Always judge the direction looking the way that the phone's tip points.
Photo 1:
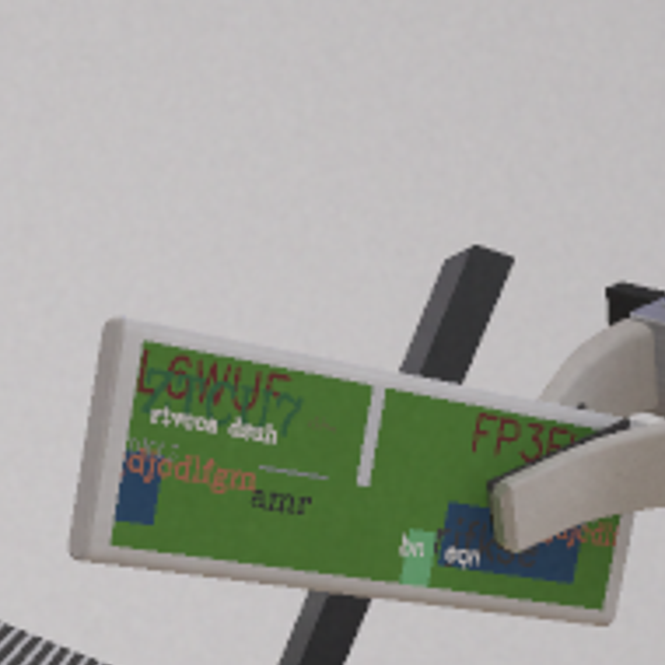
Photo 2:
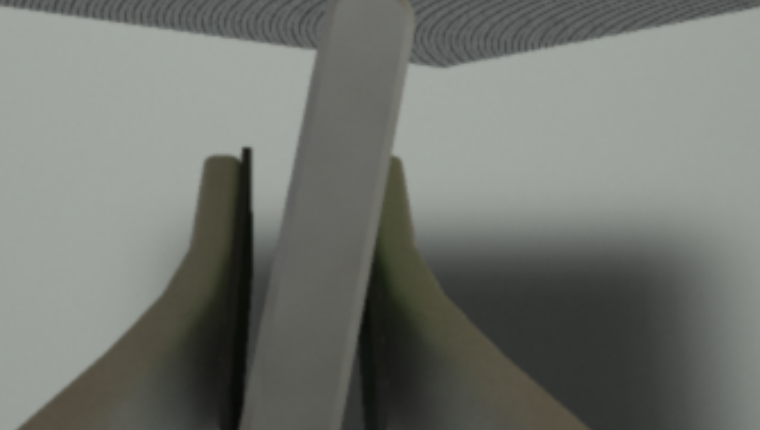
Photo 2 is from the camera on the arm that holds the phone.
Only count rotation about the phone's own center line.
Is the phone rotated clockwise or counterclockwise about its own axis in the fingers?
Clockwise

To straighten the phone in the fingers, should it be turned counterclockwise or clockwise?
Counterclockwise
